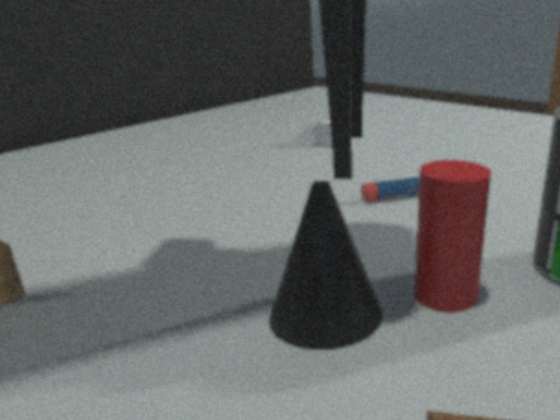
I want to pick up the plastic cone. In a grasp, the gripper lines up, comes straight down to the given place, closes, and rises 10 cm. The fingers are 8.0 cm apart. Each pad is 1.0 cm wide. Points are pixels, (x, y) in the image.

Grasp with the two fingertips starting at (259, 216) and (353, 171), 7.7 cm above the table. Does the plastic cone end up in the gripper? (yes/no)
yes
